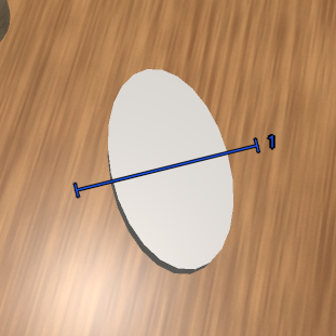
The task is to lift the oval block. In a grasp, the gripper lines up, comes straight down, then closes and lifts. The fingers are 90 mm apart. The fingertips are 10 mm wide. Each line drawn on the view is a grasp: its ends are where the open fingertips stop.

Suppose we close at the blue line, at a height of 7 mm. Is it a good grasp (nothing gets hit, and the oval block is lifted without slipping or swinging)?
Yes
